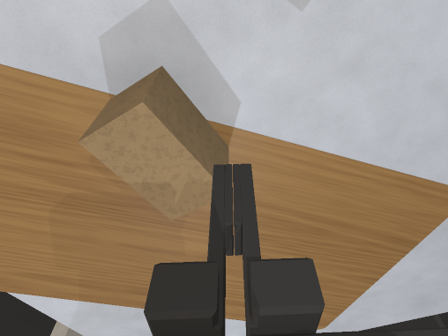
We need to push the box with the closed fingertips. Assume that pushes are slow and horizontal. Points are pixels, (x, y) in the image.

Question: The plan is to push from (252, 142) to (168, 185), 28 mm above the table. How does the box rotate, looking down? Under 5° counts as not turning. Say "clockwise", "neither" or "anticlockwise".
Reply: clockwise

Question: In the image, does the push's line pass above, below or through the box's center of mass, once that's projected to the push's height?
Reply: Below it

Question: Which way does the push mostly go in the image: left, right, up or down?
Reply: left
